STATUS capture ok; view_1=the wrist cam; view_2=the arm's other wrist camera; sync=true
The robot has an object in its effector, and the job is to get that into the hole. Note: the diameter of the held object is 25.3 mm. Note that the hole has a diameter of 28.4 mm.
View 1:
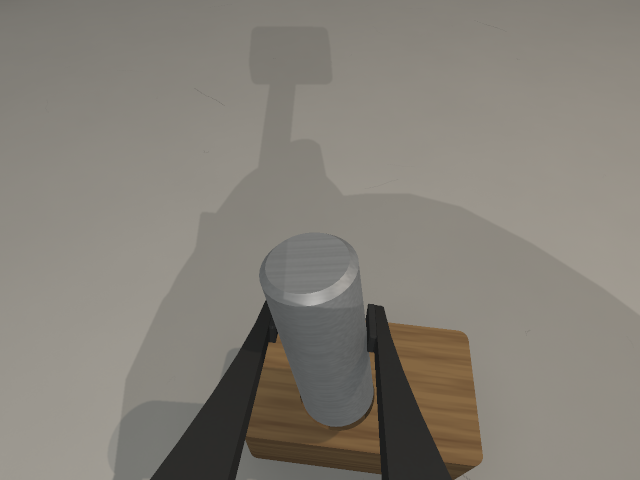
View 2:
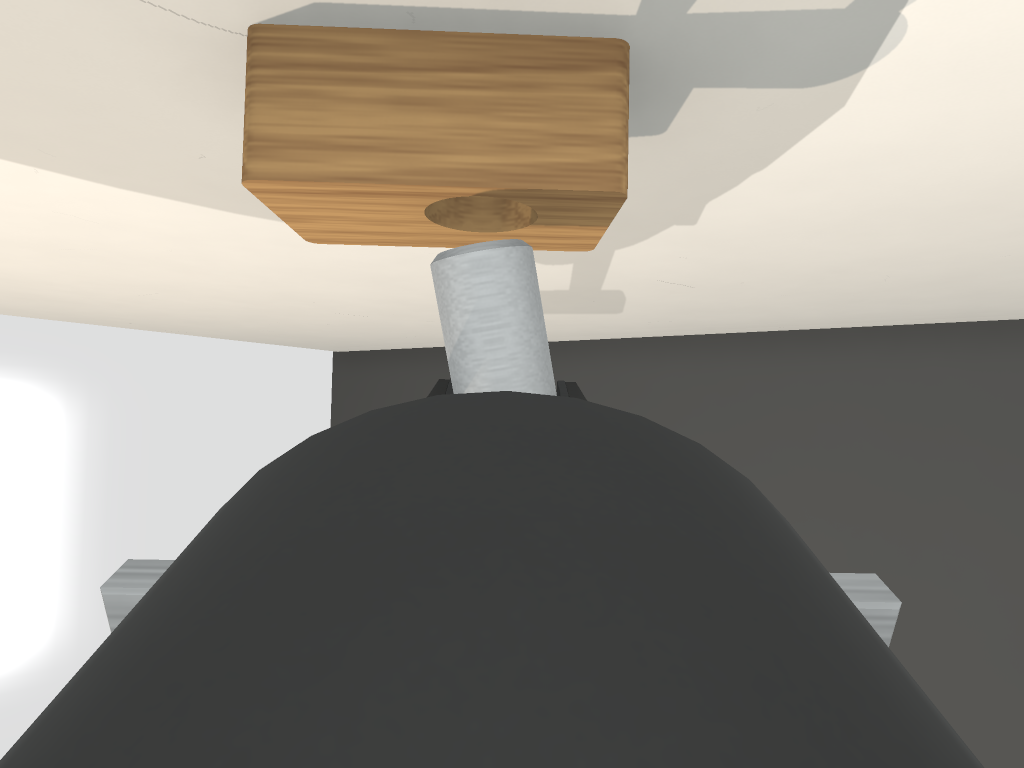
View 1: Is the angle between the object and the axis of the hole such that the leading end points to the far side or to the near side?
near side

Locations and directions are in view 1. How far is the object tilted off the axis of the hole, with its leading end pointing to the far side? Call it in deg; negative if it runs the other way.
-7

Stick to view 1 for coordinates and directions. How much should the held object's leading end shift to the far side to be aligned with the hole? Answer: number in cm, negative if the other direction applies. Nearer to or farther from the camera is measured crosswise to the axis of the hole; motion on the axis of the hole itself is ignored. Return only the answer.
0.4

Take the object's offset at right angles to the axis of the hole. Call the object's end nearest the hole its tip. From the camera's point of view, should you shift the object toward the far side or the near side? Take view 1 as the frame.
The far side

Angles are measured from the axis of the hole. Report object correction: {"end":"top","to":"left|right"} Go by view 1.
{"end":"top","to":"right"}

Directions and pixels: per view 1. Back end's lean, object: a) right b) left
b
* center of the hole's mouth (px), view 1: (337, 390)
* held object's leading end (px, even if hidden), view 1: (338, 393)
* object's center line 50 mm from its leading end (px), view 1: (317, 304)
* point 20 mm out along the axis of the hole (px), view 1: (341, 370)
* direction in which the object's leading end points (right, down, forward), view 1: [0.14, 0.73, 0.66]
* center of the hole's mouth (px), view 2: (481, 216)
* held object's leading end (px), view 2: (480, 248)
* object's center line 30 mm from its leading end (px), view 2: (501, 369)
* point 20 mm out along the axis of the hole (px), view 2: (479, 295)
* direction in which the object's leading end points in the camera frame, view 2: [-0.17, -0.98, -0.11]
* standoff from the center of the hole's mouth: 0.9 cm
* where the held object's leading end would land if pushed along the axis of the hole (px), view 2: (480, 210)
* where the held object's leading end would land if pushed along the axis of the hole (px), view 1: (336, 401)
